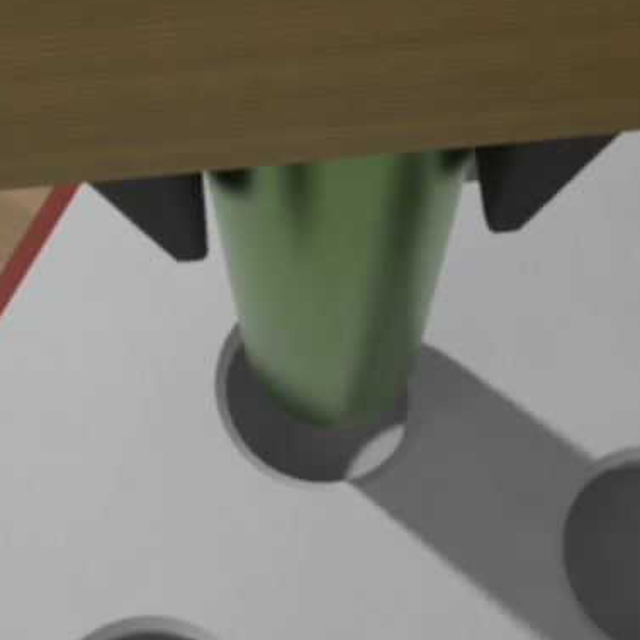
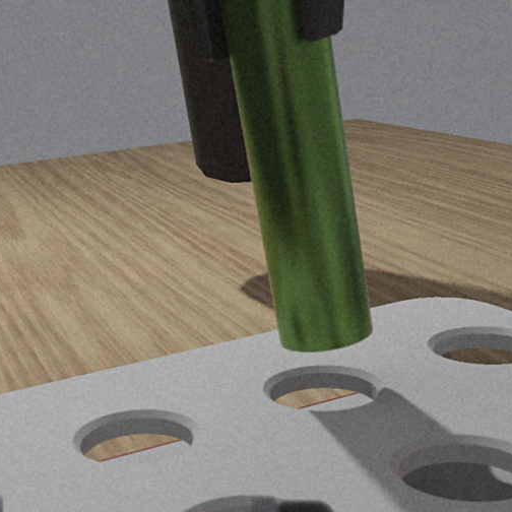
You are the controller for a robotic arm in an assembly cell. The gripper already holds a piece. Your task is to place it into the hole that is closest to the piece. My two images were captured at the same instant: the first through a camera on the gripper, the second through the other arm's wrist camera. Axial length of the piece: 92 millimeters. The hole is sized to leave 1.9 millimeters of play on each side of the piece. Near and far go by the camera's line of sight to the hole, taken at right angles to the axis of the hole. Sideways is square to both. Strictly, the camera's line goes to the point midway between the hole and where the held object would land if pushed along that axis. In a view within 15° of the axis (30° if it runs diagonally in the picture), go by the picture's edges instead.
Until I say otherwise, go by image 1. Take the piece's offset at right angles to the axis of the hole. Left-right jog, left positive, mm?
-1 mm

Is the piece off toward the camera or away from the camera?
away from the camera

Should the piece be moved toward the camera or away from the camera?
toward the camera

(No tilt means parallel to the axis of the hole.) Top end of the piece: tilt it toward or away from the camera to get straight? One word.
away

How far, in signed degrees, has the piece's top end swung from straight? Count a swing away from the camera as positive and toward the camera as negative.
-6°

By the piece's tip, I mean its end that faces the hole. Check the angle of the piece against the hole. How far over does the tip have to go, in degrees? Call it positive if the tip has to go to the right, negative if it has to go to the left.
-5°

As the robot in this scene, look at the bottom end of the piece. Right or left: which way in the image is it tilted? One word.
right
